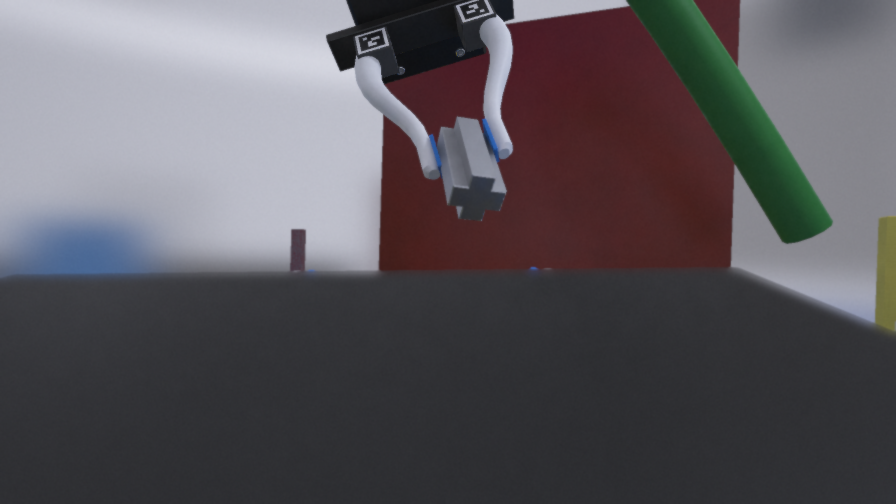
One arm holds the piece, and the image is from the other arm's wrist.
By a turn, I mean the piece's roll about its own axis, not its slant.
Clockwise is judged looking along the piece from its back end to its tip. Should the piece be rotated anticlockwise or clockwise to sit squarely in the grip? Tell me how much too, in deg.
Clockwise, 26°
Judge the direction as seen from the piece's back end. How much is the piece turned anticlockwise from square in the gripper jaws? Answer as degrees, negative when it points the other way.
26
